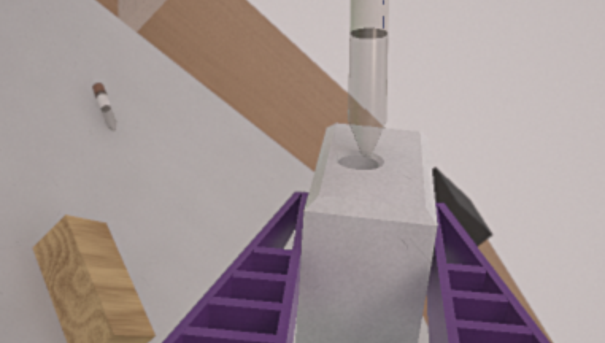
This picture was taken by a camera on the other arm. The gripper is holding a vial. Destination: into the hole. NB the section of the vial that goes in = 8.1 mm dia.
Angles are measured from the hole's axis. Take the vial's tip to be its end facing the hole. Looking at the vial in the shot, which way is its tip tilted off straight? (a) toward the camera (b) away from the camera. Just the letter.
a

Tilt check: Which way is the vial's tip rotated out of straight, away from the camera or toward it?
The tip is rotated 29° toward the camera.

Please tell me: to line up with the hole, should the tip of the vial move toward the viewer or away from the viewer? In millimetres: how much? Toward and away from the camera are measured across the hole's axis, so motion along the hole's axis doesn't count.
1.0 mm toward

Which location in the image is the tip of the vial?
(366, 155)

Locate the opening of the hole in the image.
(359, 159)

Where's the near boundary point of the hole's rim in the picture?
(358, 167)

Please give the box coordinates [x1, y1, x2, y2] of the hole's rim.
[338, 151, 379, 168]

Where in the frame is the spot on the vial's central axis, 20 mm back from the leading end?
(368, 62)

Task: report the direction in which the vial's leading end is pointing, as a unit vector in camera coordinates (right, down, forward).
[-0.03, 1.00, -0.06]

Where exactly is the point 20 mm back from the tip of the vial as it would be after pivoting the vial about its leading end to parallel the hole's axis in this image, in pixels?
(376, 62)

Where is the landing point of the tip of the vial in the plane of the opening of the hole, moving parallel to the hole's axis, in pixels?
(366, 158)
